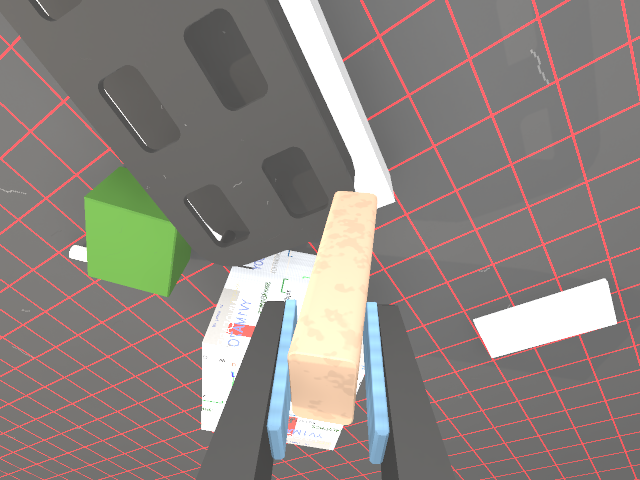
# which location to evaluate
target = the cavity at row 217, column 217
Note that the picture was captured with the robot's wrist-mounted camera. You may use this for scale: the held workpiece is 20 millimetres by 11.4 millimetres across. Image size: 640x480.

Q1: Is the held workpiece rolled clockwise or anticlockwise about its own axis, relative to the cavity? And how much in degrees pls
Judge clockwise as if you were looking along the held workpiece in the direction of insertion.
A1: 26 degrees clockwise

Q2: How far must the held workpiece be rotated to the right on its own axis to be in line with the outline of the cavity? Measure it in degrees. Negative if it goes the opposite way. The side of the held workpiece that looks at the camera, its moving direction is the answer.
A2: -26

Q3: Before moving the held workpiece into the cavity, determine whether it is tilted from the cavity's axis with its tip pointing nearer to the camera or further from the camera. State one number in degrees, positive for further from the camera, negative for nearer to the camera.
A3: -4

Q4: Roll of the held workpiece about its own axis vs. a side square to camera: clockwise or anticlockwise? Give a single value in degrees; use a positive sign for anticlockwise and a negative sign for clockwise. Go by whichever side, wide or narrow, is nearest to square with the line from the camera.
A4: +6

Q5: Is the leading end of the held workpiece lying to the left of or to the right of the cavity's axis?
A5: Right

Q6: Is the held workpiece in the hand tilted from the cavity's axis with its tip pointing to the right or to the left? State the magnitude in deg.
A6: 6 degrees right

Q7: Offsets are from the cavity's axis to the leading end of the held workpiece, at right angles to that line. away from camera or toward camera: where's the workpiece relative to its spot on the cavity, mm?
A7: toward camera, 22.1 mm

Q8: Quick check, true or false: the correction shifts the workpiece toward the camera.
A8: False
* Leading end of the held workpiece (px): (354, 223)
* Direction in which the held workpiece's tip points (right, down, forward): [0.18, -0.60, 0.78]
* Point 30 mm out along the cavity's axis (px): (185, 277)
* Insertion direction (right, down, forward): [0.06, -0.57, 0.82]

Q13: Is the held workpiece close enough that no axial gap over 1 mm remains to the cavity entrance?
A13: No
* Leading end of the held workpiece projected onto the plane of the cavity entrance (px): (353, 195)
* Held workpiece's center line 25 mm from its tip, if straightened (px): (355, 284)
